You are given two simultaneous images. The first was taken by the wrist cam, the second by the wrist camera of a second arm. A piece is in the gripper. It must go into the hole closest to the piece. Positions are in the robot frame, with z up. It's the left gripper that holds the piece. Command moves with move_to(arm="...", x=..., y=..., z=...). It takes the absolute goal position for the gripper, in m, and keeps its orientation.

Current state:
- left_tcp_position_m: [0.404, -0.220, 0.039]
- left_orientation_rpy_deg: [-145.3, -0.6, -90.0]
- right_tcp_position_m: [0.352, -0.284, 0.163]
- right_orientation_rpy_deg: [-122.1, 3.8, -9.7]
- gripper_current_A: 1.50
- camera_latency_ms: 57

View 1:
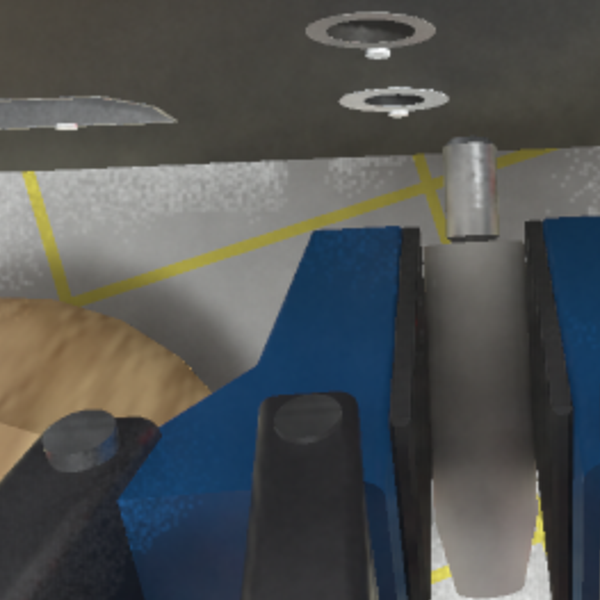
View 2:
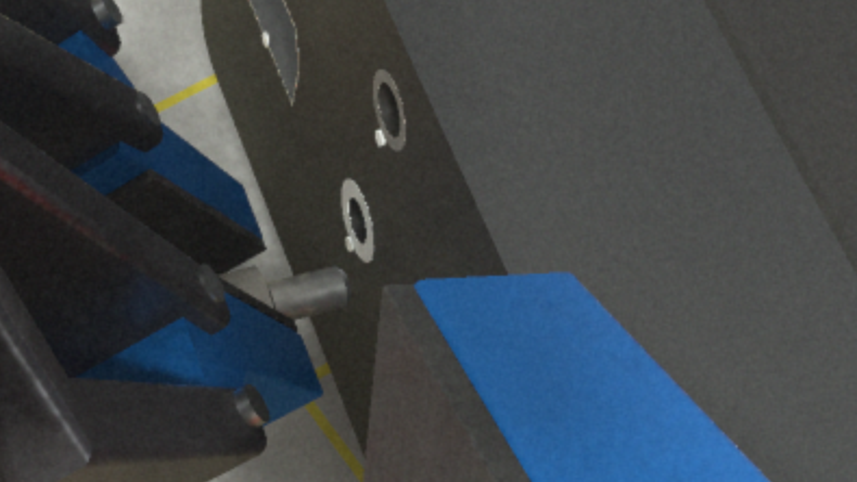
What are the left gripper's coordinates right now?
[0.404, -0.220, 0.039]
